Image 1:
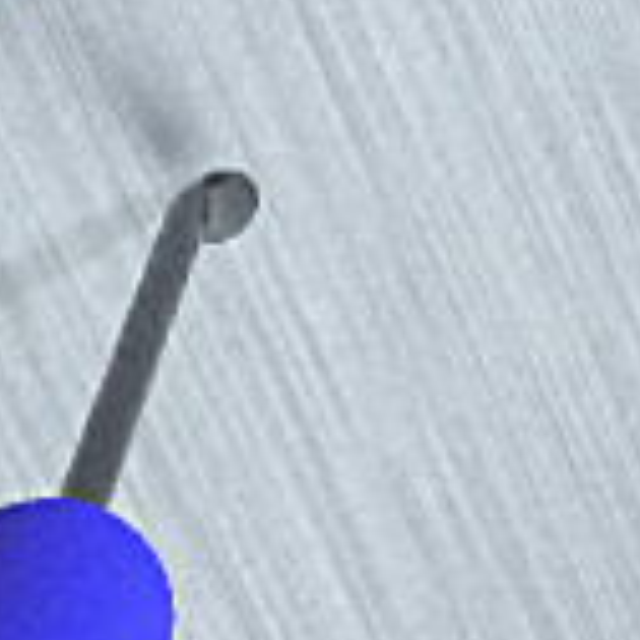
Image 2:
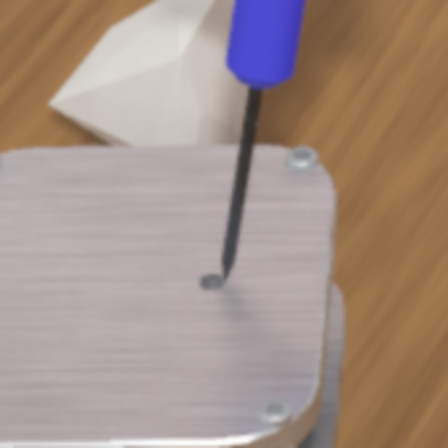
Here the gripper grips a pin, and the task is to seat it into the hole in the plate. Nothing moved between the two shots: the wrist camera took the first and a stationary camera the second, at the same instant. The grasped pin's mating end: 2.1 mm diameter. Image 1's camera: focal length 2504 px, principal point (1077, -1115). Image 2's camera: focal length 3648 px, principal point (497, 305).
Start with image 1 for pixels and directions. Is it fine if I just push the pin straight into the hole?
Not yet. Swing the pin's rear end 15 degrees to the right and 9 degrees further from the camera, pivoting on its leading end. Shift the pin 1.8 mm further from the camera. Then slide it straight in.
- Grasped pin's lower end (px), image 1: (200, 181)
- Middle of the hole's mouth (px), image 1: (218, 206)
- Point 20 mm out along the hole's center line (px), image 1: (275, 471)
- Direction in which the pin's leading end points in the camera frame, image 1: [-0.16, 0.01, 0.99]
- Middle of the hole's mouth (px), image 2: (211, 282)
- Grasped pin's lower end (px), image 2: (225, 280)
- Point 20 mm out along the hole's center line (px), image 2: (200, 169)
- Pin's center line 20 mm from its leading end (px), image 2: (245, 154)
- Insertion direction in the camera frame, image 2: [0.03, 0.79, 0.61]
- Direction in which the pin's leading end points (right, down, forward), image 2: [-0.18, 0.89, 0.41]
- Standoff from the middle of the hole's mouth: 0.2 mm
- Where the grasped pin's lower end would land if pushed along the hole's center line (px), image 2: (225, 281)
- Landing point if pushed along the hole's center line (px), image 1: (199, 179)
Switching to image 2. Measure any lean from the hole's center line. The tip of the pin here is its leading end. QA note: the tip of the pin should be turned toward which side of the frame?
Right
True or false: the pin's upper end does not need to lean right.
true
